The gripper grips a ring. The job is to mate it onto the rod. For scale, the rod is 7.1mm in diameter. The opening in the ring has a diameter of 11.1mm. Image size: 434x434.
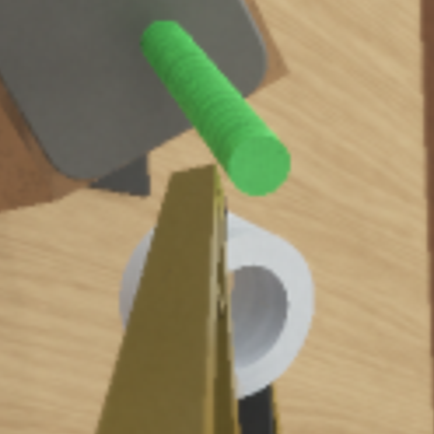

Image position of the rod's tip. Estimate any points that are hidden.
[259, 166]
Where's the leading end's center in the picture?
[190, 285]
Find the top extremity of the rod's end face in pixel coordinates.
[260, 135]
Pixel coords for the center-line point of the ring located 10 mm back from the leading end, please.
[241, 316]
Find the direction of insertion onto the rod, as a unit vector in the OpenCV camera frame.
[-0.22, -0.30, 0.93]
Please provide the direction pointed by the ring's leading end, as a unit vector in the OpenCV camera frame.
[-0.53, -0.22, 0.82]
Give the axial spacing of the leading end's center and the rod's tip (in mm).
5.9 mm
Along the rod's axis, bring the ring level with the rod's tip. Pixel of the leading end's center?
[179, 263]
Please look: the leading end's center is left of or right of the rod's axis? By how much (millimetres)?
left, 9.2 mm
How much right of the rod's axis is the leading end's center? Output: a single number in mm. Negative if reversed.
-9.2
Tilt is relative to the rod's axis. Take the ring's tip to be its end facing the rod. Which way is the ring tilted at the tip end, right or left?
Left
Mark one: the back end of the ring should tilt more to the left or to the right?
left
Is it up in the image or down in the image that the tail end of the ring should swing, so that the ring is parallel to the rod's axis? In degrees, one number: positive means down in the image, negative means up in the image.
3
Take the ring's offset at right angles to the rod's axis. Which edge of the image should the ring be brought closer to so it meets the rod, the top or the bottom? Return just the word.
top
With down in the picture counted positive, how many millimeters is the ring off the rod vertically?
10.9 mm
